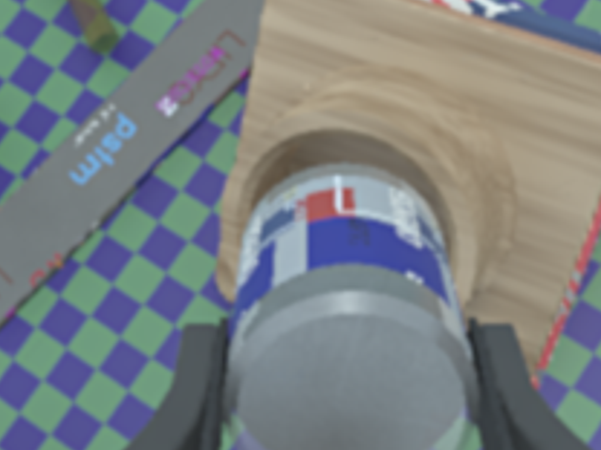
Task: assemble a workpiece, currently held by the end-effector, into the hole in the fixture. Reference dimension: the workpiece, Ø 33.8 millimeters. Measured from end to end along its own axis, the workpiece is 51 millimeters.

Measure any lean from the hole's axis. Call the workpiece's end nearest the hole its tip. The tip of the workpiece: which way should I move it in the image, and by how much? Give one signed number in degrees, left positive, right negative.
-21.4°

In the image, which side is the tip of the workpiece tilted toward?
Left

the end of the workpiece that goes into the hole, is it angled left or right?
left

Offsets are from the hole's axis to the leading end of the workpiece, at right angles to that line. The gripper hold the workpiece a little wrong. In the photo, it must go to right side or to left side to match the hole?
Left side

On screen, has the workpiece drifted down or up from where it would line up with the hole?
Up

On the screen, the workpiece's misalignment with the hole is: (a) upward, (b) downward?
(a) upward

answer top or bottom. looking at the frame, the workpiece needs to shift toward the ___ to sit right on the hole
bottom
